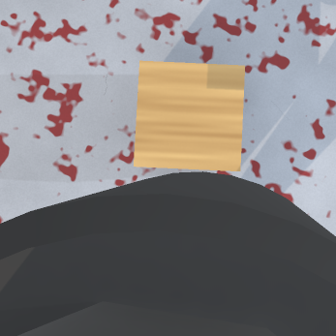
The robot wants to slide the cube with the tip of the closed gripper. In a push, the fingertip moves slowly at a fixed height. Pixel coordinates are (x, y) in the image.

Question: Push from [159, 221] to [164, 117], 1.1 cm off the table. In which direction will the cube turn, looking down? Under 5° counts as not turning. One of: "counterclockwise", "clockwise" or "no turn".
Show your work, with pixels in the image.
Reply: In the image, it goes mostly up.
The center of mass is at [193, 118].
The push's line passes left of the center of mass.
Pushing up, left of the center of mass, turns it clockwise.
Answer: clockwise
